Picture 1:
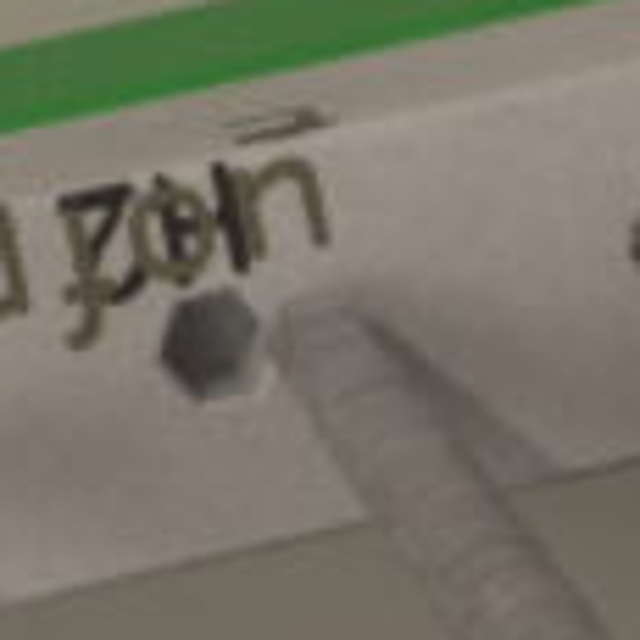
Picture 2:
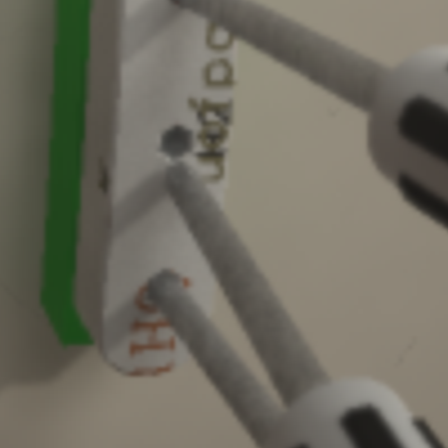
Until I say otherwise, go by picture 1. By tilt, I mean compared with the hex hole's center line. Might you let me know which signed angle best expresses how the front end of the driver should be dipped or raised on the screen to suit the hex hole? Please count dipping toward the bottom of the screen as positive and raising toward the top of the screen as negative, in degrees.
+7°
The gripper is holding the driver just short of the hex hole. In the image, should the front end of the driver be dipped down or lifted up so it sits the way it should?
down
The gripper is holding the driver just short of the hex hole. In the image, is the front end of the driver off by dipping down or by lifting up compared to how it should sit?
up
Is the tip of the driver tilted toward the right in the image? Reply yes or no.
no
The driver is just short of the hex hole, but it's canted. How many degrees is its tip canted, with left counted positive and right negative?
+2°
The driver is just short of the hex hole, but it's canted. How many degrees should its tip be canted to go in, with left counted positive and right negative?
-2°
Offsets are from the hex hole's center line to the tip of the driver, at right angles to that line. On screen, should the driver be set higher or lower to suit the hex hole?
lower
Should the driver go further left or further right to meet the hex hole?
left
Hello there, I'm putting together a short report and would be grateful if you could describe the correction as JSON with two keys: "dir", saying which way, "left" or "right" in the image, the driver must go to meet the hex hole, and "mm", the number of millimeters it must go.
{"dir": "left", "mm": 5.1}
